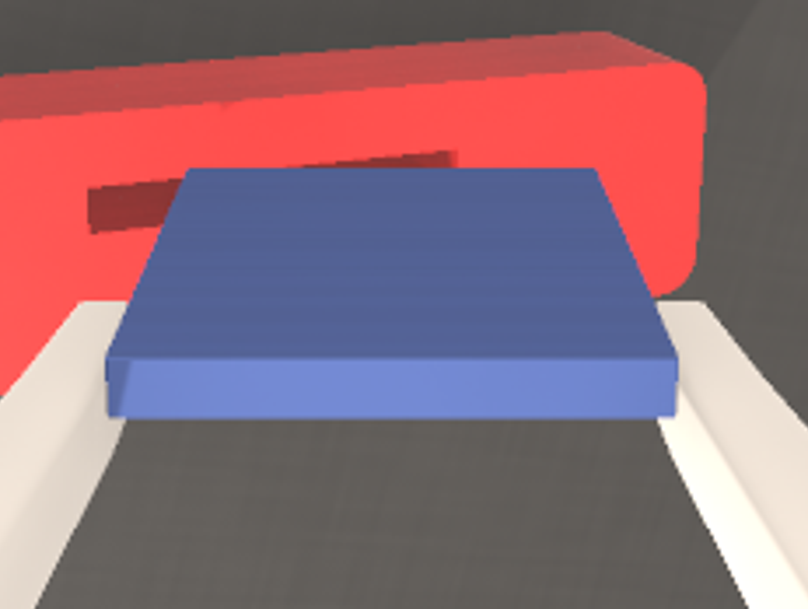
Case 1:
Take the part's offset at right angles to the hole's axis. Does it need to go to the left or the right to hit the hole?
left

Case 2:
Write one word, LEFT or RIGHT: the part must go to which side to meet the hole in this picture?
LEFT

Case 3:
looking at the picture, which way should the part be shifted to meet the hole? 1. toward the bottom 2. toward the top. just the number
1

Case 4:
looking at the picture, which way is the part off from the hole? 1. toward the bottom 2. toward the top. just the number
2

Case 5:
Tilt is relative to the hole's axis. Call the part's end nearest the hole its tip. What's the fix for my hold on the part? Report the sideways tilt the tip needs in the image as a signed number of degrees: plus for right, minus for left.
-21.2°

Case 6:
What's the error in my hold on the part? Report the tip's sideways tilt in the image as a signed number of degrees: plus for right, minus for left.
21.2°
